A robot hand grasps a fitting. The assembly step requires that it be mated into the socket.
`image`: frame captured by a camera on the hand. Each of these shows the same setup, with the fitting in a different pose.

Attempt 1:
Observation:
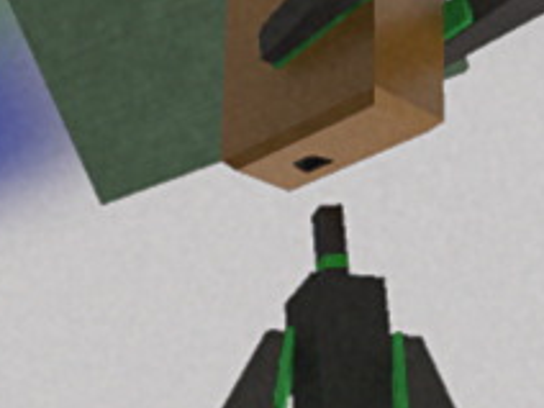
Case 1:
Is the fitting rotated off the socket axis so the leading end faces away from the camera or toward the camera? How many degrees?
away, 4°
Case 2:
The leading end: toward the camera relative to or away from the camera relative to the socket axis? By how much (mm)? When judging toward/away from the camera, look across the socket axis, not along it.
toward, 2.8 mm
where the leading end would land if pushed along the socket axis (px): (326, 156)
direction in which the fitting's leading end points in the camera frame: [-0.09, -0.93, 0.35]

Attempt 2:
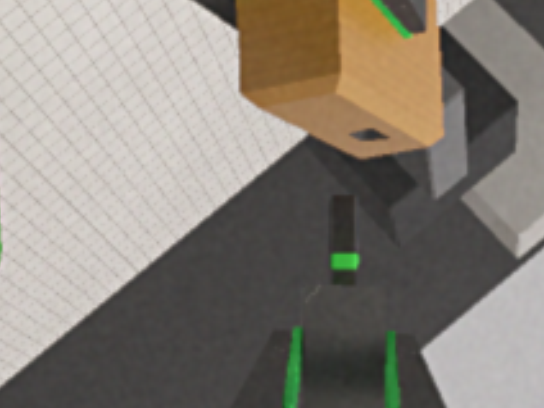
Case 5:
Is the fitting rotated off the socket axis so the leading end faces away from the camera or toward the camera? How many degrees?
toward, 6°
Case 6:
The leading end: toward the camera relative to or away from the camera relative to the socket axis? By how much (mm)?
away, 1.7 mm
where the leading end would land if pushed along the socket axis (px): (341, 139)
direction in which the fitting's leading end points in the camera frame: [0.01, -1.00, 0.00]

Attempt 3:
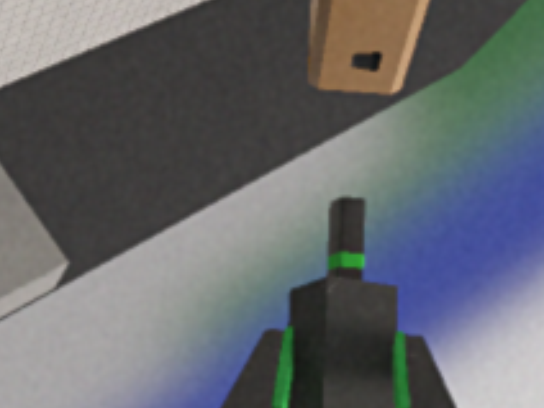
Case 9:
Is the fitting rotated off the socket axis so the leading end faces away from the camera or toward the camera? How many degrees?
toward, 4°
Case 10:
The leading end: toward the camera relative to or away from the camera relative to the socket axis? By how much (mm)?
away, 2.3 mm
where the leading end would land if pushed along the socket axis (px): (351, 67)
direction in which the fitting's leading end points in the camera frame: [0.04, -0.99, 0.15]

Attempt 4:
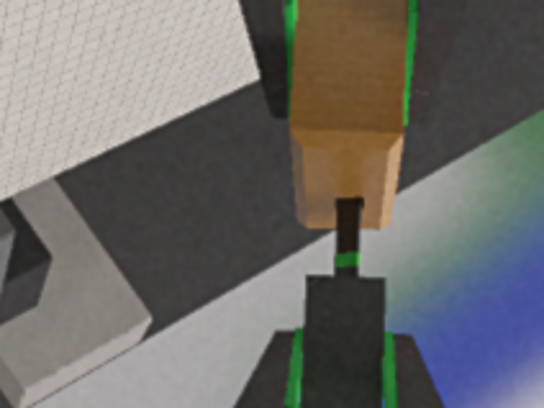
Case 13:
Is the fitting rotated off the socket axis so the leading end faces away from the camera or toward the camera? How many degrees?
0°
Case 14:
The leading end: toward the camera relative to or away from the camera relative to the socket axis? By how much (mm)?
0.0 mm
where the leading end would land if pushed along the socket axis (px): (349, 204)
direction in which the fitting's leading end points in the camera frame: [0.04, -0.97, 0.26]

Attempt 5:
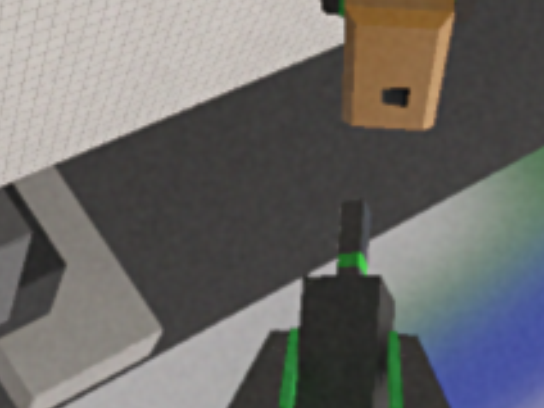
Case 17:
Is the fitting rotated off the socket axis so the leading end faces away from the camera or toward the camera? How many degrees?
0°
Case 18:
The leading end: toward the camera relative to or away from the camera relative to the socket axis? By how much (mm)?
toward, 0.3 mm
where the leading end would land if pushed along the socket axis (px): (363, 94)
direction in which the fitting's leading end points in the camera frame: [0.07, -0.96, 0.28]

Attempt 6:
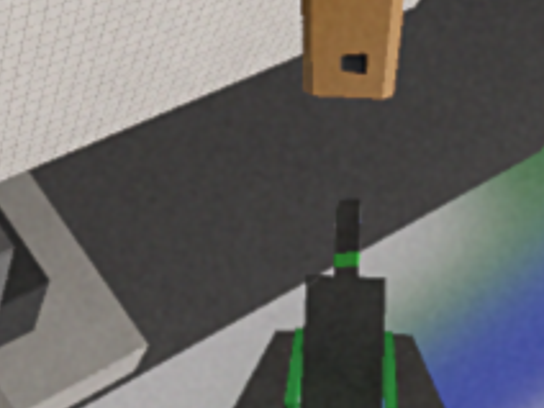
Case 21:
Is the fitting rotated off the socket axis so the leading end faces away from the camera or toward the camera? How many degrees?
toward, 2°
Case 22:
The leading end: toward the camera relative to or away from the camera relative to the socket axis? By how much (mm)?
toward, 1.1 mm
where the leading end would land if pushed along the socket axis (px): (356, 60)
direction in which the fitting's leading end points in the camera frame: [0.04, -0.97, 0.26]

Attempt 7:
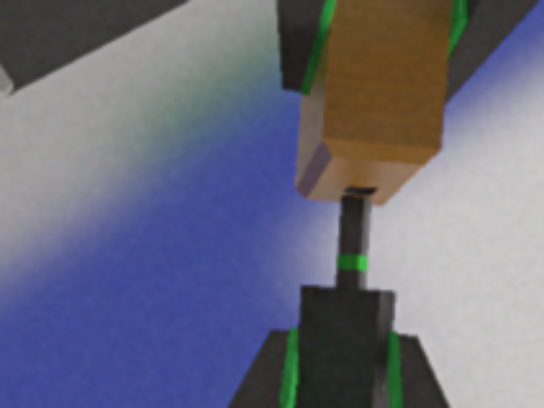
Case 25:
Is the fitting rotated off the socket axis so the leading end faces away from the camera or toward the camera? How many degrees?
toward, 6°
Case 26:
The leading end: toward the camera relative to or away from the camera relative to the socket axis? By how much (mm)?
away, 3.2 mm
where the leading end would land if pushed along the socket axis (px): (356, 194)
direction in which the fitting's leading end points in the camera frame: [0.07, -1.00, -0.04]

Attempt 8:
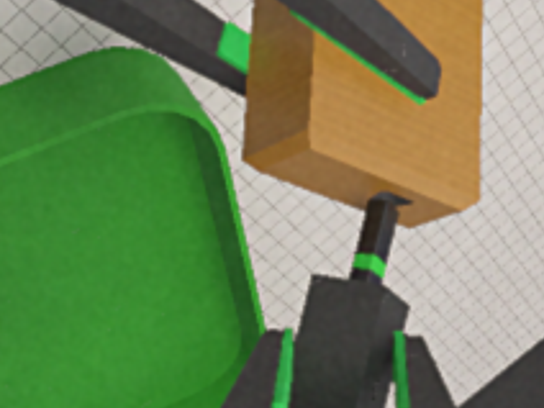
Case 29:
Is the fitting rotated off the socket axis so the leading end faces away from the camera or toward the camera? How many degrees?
toward, 7°
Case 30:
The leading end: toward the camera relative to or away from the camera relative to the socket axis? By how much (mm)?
toward, 0.9 mm
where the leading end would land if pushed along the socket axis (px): (383, 197)
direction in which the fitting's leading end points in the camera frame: [0.24, -0.96, 0.12]
